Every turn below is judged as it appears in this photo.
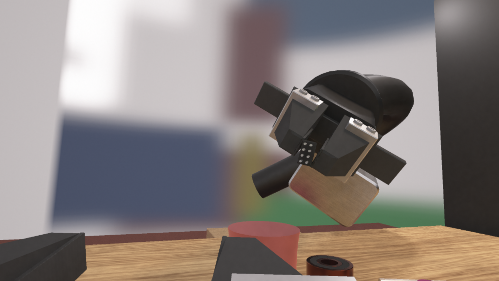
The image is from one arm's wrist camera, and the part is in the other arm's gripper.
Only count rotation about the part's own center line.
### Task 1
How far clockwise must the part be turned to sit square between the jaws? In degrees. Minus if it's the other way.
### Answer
+18

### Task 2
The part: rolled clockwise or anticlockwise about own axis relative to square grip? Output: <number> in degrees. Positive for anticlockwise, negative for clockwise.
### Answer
+18
